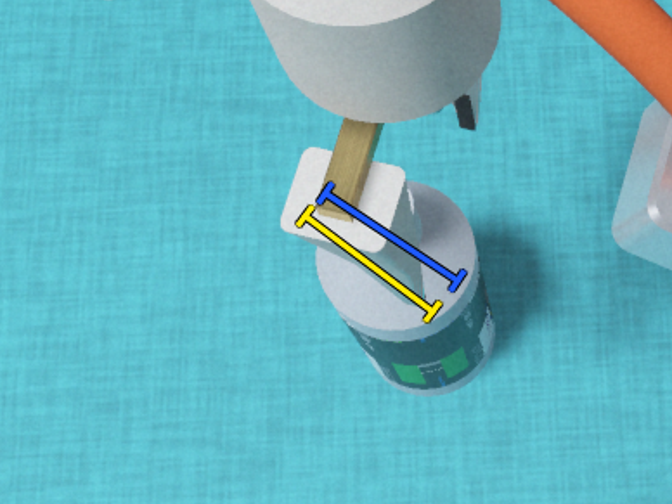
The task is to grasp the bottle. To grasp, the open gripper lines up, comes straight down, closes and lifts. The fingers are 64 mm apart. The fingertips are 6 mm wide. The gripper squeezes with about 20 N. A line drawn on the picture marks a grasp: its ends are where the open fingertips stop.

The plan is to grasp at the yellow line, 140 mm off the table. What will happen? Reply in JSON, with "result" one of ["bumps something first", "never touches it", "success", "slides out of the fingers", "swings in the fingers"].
{"result": "slides out of the fingers"}
